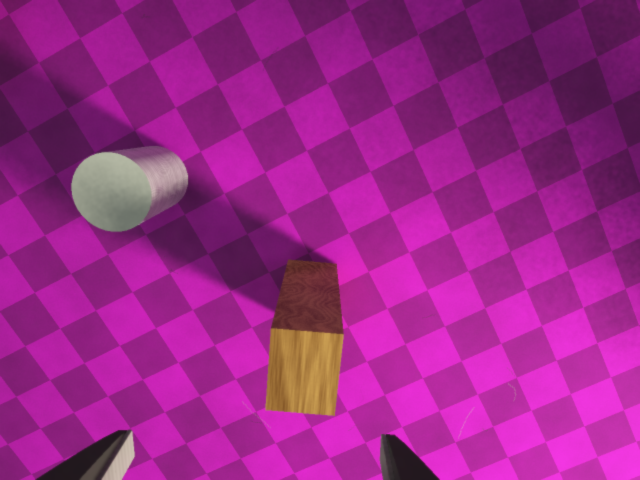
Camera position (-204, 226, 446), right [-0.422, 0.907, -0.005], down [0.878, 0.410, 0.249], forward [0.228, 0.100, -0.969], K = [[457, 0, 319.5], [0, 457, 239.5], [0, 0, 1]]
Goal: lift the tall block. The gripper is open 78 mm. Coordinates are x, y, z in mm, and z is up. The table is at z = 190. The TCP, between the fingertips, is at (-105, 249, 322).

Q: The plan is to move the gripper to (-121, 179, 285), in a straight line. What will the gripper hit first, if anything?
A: Nothing

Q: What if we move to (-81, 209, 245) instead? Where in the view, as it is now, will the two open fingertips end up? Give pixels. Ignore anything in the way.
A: (101, 342) and (263, 344)

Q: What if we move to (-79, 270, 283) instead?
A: (198, 446) and (385, 449)

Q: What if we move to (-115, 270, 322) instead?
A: (207, 443) and (453, 447)

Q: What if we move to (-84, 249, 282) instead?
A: (156, 415) and (345, 418)

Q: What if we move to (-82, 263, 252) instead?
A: (204, 391) and (366, 394)

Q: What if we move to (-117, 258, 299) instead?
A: (192, 382) and (407, 386)

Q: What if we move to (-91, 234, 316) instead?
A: (84, 446) and (317, 450)

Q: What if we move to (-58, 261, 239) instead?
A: (189, 412) and (339, 414)
